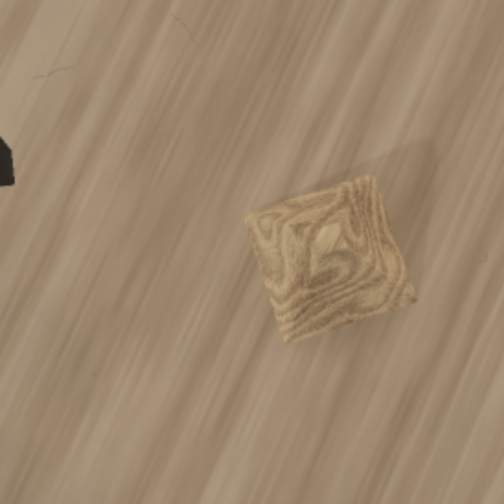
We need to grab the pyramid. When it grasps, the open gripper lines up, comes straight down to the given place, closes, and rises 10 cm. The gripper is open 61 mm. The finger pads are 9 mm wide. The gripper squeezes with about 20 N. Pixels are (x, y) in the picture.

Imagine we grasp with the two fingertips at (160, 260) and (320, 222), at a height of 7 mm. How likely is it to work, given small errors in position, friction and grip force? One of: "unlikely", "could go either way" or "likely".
unlikely
